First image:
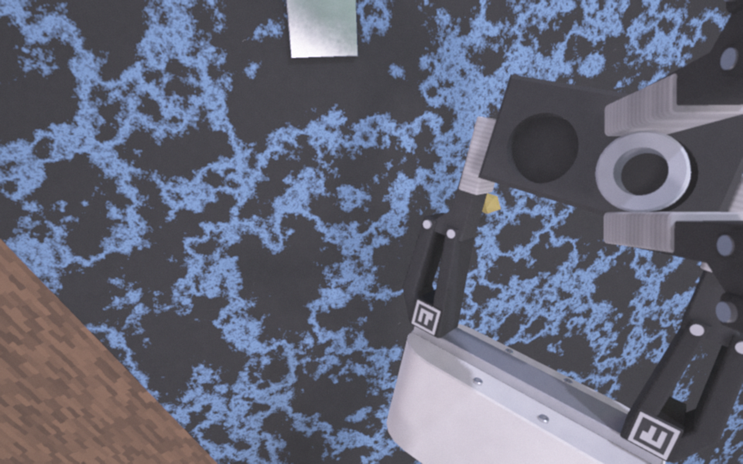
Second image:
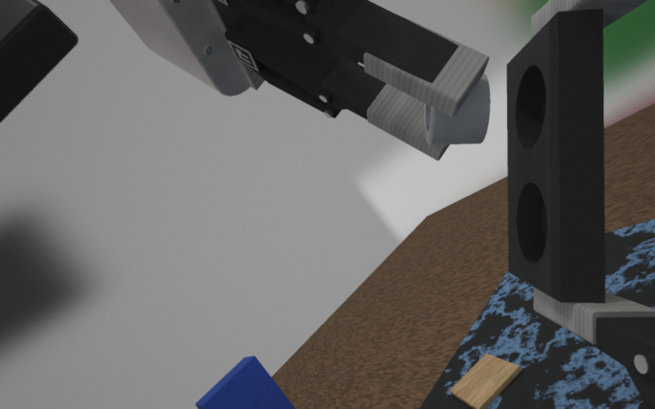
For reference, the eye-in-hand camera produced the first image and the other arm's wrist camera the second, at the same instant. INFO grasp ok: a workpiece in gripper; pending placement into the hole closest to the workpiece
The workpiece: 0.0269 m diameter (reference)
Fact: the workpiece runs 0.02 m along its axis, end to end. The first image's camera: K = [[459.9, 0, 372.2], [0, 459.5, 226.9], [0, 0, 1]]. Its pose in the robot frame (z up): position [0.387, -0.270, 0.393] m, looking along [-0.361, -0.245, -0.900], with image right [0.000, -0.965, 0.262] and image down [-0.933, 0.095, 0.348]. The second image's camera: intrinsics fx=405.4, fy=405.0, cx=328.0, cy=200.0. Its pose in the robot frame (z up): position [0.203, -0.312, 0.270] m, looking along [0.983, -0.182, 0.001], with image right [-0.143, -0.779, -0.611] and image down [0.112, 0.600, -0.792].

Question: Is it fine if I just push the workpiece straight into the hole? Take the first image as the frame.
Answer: Yes. It's lined up and straight, so push it straight in.
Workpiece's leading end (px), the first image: [645, 174]
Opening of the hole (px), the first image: [649, 175]
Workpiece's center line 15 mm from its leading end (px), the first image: [641, 172]
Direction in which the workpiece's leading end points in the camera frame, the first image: [0.57, -0.04, 0.82]
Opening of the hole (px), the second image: [529, 108]
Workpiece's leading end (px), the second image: [480, 108]
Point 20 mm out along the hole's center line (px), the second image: [475, 110]
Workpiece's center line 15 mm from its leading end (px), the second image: [441, 110]
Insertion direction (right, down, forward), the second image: [0.99, -0.01, -0.12]
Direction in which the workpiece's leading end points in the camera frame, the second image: [0.99, -0.01, -0.12]
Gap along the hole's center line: 18 mm
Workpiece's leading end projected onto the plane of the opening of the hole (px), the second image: [530, 106]
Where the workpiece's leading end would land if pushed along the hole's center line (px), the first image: [649, 177]
